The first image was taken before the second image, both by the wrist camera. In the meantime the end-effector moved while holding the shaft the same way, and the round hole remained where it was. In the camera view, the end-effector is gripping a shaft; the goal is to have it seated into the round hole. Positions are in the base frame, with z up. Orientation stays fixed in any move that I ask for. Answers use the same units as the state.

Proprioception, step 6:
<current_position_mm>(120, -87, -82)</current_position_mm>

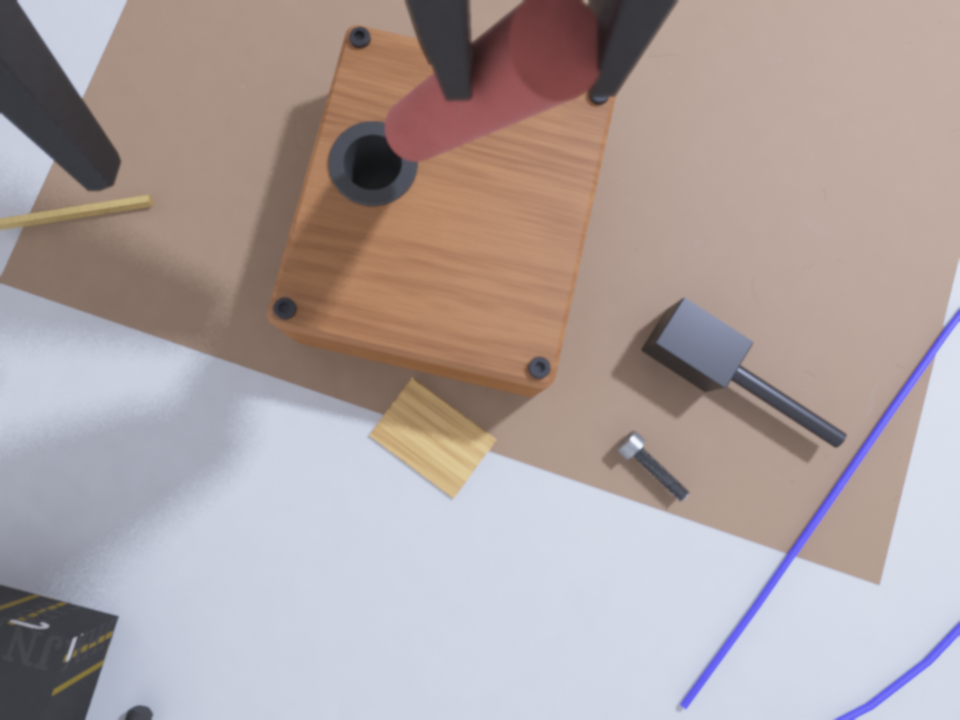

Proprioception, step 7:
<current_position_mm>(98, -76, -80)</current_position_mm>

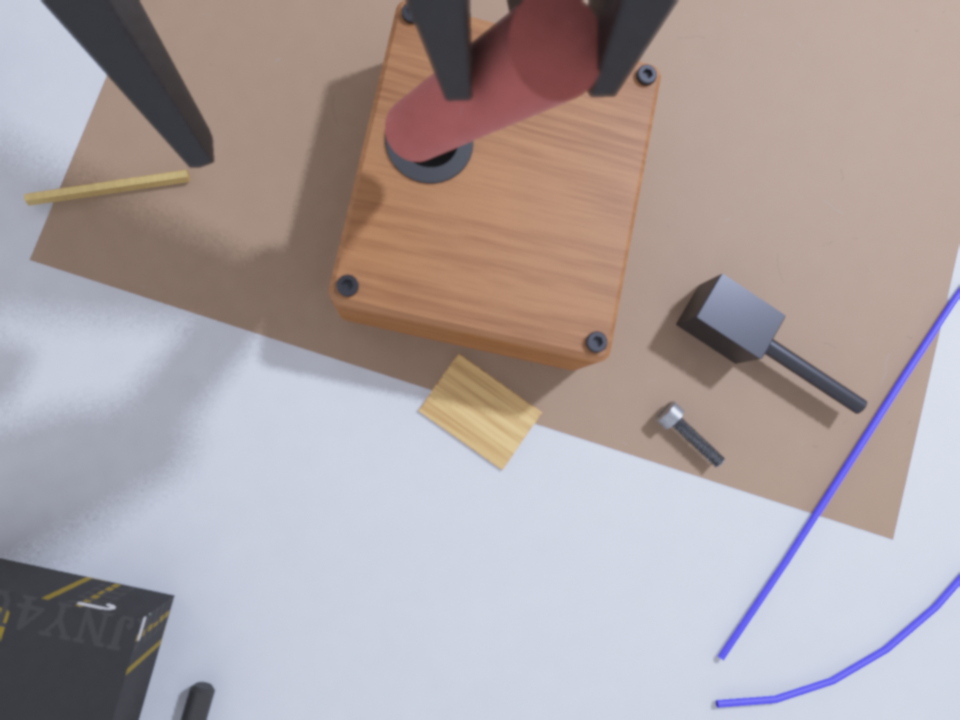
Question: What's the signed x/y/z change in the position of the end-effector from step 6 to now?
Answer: (-22, 11, 2)

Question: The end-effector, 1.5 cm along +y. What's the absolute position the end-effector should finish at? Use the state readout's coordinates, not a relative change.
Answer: (98, -61, -80)
